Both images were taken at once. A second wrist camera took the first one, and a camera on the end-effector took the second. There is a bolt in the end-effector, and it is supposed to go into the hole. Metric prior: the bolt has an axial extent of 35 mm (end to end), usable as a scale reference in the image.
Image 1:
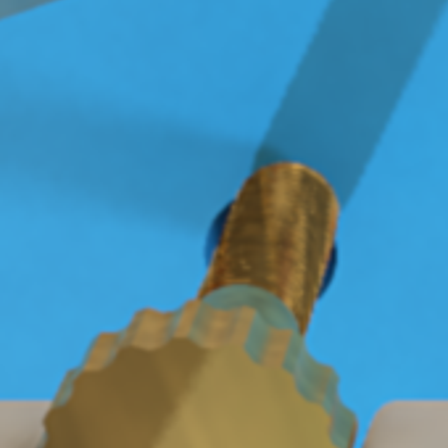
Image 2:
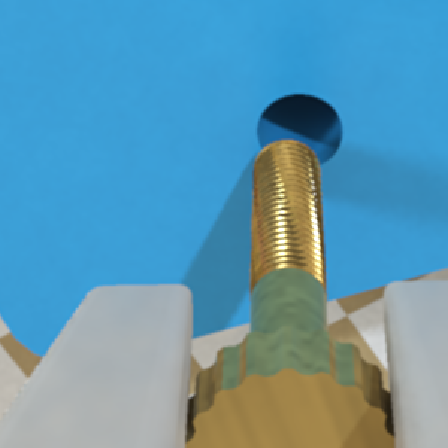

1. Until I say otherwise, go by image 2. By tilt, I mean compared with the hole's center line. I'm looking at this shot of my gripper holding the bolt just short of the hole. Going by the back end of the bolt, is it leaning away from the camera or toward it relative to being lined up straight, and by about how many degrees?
Toward the camera, 3.0°
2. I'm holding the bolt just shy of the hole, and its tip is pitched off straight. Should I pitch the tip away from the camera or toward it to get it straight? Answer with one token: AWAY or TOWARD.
TOWARD
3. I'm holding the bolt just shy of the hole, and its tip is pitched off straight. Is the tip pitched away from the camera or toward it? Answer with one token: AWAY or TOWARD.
AWAY
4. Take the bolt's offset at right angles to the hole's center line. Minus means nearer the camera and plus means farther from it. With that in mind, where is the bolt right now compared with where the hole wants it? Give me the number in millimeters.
+2.4 mm
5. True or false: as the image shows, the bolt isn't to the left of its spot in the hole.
False
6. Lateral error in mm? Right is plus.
-0.9 mm
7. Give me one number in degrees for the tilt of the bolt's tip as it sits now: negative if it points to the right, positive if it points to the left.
+1.6°
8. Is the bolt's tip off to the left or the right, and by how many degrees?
The left, 1.6°
